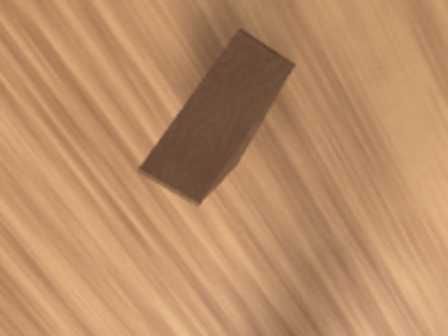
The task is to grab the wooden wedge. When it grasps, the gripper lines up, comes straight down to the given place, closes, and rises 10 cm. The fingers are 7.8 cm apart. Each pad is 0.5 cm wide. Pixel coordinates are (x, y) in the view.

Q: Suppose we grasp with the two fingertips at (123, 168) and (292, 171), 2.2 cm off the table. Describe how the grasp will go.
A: It slips out as the fingers close.
